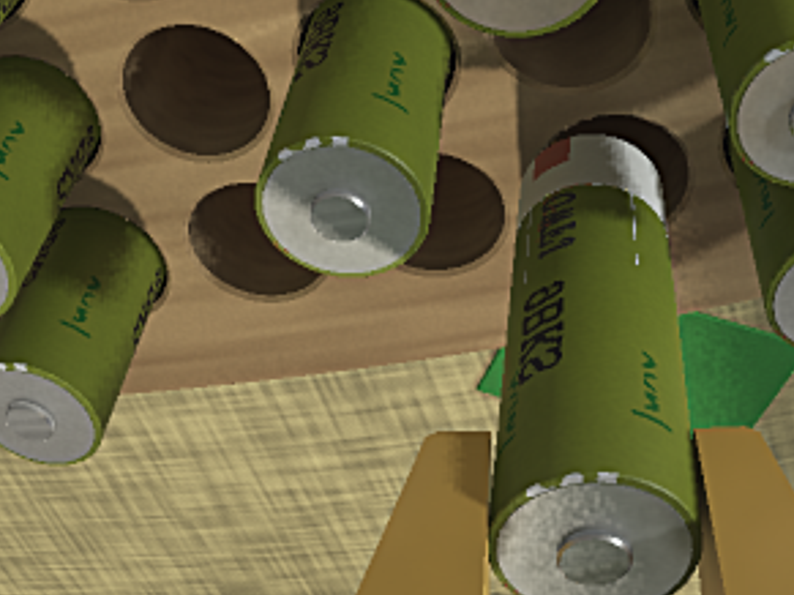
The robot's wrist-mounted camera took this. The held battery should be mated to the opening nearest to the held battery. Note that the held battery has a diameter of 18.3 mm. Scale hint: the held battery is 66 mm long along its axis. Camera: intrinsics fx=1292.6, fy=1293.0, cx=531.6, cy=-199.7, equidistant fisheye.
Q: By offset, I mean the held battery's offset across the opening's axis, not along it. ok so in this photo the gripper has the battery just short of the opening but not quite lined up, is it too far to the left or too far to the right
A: too far to the left
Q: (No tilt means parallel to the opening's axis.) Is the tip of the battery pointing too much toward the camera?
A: No
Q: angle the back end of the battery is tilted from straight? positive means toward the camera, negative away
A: +7°
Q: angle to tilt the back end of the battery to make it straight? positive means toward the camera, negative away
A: -7°
